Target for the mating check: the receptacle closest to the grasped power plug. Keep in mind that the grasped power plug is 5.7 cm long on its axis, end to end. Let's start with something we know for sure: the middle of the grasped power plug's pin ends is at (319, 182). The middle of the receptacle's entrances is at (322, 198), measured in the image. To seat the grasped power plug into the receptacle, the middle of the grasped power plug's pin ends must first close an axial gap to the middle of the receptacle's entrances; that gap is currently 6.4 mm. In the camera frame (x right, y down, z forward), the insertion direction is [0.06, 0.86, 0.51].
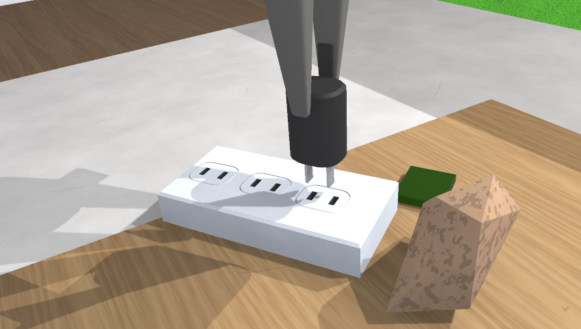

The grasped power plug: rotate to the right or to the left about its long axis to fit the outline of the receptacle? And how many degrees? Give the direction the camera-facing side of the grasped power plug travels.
1° right
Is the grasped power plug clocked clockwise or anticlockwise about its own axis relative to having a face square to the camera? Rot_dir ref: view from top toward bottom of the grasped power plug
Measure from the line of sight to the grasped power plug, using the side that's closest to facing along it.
clockwise
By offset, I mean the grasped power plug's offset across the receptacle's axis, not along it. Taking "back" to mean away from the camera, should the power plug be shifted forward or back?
forward
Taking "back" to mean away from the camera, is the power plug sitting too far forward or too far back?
too far back
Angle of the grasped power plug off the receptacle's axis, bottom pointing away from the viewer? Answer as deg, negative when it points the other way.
0
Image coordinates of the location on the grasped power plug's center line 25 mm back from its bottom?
(318, 142)
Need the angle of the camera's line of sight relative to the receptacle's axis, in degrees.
55
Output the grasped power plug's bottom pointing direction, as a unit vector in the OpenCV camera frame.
[0.06, 0.86, 0.51]
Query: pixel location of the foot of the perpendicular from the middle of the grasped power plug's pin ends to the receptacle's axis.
(322, 188)
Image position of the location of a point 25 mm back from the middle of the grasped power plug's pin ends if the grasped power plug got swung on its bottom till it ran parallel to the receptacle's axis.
(318, 142)
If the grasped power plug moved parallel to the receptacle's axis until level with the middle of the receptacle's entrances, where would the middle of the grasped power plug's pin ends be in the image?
(320, 192)
